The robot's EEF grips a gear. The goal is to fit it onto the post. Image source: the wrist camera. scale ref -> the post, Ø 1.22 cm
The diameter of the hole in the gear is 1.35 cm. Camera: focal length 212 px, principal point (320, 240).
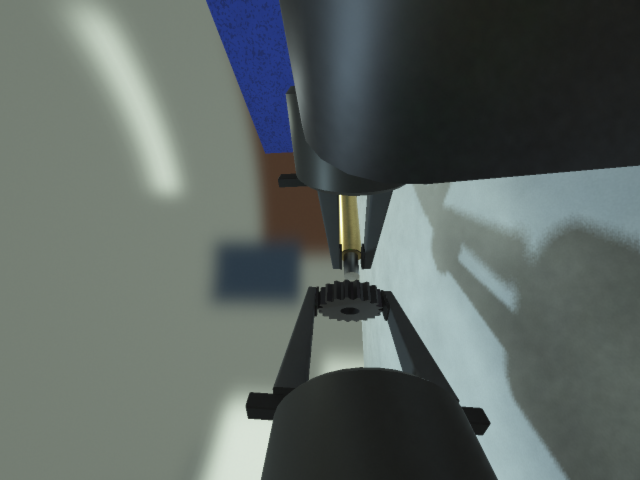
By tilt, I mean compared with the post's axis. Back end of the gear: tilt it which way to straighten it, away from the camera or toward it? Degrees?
Toward the camera, 2°

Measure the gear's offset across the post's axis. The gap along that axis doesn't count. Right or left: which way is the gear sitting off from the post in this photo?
left

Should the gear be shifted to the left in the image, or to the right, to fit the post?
It should be shifted to the right.
